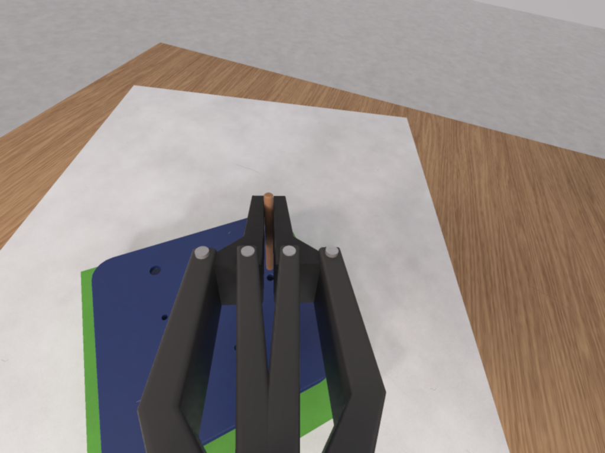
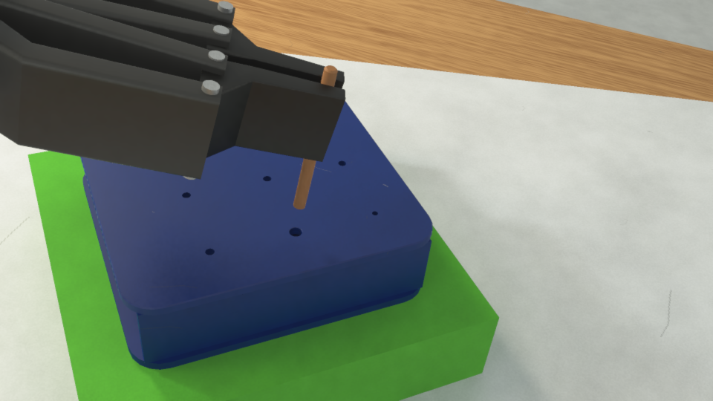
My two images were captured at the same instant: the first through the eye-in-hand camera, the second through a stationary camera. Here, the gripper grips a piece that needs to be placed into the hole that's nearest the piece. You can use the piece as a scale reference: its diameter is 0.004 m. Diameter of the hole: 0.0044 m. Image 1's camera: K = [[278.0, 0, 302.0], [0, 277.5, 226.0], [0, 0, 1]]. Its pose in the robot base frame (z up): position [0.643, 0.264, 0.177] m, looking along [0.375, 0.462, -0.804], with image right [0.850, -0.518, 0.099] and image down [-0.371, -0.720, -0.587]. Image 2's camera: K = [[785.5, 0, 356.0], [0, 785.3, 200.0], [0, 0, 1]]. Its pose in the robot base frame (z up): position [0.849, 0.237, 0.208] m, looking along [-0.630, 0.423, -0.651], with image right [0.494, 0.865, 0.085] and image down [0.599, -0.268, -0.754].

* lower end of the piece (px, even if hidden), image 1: [269, 267]
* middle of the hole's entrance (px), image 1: [270, 277]
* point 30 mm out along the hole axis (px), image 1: [270, 251]
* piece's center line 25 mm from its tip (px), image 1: [269, 238]
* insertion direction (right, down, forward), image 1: [-0.10, 0.59, 0.80]
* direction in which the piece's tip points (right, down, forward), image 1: [-0.07, 0.69, 0.72]
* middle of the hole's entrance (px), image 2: [295, 231]
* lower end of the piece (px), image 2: [298, 206]
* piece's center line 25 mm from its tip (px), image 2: [313, 146]
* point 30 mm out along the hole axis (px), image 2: [299, 162]
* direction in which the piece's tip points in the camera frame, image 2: [-0.22, 0.75, 0.62]
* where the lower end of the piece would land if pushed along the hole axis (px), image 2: [297, 231]
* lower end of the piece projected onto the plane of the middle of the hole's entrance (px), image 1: [269, 276]
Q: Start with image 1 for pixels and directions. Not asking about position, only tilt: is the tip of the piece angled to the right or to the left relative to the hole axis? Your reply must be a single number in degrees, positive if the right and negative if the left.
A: 1
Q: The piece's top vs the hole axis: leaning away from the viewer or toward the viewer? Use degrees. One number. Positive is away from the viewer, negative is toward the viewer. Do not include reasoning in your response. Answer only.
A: 8
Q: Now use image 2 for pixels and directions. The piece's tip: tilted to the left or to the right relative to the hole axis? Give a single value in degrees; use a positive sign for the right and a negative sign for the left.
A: -8
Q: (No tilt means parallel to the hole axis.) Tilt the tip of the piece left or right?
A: Right
